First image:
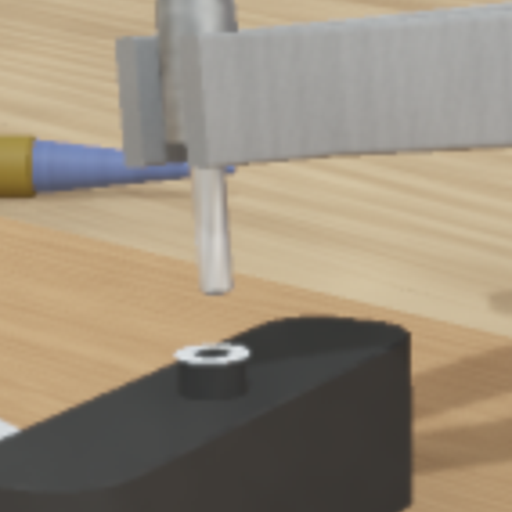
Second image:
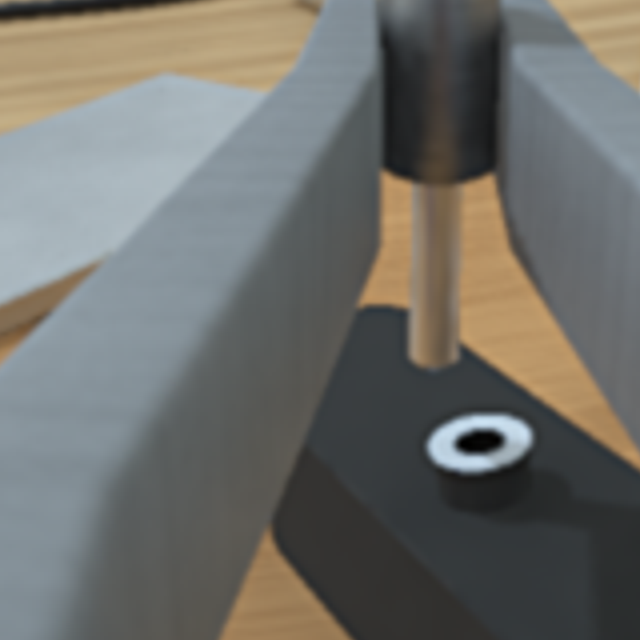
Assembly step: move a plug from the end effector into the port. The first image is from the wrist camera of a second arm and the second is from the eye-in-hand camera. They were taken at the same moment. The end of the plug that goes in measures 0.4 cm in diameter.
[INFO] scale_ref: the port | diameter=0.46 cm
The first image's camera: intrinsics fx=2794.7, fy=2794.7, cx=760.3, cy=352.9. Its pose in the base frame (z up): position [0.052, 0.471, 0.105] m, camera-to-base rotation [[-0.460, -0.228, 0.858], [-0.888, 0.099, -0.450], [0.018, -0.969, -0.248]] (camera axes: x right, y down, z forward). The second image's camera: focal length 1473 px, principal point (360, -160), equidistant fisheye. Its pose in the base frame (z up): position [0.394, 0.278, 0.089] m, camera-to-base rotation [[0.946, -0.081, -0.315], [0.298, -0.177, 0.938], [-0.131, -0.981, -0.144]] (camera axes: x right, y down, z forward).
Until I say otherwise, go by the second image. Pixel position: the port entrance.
(479, 442)
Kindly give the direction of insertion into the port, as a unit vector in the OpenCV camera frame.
[0.13, 0.98, 0.14]
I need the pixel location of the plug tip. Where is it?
(433, 360)
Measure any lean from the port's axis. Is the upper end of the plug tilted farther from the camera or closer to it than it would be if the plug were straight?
closer
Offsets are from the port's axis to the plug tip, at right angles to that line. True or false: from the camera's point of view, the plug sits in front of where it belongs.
False
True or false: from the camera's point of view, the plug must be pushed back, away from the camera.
False
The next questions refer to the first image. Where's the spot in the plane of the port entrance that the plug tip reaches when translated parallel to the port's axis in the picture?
(219, 360)
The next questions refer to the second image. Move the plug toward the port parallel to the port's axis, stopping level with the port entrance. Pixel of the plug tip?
(444, 440)
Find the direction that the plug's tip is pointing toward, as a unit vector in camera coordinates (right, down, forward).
[0.00, 0.98, 0.18]
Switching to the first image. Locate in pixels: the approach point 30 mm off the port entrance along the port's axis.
(204, 101)
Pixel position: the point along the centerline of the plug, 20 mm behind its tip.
(203, 121)
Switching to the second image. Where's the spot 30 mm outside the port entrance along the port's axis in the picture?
(439, 111)
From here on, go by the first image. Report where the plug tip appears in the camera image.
(217, 294)
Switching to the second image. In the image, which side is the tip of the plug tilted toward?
Left
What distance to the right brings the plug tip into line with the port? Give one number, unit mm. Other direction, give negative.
2.9
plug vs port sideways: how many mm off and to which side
2.9 mm, left
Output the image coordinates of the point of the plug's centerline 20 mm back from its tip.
(438, 138)
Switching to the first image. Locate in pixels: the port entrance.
(212, 353)
